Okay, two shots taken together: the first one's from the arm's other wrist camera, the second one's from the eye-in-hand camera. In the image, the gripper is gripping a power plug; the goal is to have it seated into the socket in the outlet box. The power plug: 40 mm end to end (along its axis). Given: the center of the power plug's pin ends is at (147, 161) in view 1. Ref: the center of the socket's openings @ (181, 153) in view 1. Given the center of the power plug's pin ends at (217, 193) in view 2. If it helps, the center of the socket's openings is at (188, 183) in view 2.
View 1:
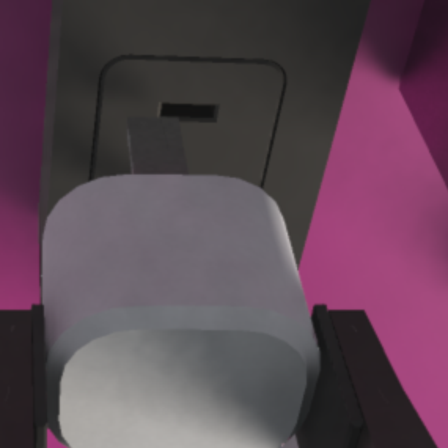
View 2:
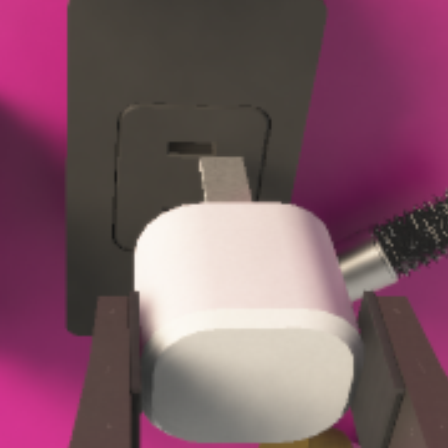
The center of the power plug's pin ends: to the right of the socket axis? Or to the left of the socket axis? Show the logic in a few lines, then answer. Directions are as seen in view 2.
Tip at (217, 193), socket at (188, 183)
Gap along the axis ≈ 2.1 mm
Pushed straight in, it lands at (216, 185)
Its miss has a component of 28.0 px to the right
Scale that way ≈ 6.39 px/mm
Offset = 28.0 / 6.39 = 4.4 mm
Answer: Right
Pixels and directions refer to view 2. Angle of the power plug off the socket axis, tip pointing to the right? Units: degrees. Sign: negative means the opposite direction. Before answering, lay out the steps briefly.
Tip at (217, 193)
30 mm back along its center line: (241, 329)
If it were straight, that would be at (239, 330)
The difference has a component of 1.9 px to the right
At about 7.74 px/mm, that's 1.9 / 7.74 = 0.2 mm
Its tail end leans asin(0.2 / 30) = 0° that way
Answer: 0
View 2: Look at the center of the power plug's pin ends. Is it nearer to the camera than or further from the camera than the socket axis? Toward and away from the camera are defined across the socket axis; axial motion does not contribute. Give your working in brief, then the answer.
View 2: tip at (217, 193), socket at (188, 183)
View 1: tip at (147, 161), socket at (181, 153)
Let g be the gap along the axis, d the offset away from view 2's camera, and s the offset to the right in view 2
s ≈ 4.4 mm
In view 2 it looks 2.0 mm out along the axis: 0.59 g + 0.8 d - 0.02 s = 2.0
In view 1 it looks 0.2 mm out along the axis: 0.6 g - 0.8 d - 0.06 s = 0.2
Solving: g = 2.1 mm, d = 1.0 mm
Answer: Further
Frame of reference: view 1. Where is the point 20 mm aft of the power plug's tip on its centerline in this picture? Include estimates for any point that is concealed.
(162, 266)
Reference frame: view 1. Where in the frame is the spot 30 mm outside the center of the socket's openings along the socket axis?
(212, 315)
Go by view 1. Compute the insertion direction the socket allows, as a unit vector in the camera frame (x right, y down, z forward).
[0.01, -0.64, 0.77]
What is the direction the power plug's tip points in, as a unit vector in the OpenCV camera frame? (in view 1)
[0.01, -0.64, 0.77]
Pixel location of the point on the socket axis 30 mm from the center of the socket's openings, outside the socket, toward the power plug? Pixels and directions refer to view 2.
(203, 317)
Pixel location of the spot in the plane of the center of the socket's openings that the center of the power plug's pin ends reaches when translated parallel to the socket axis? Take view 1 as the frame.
(146, 151)
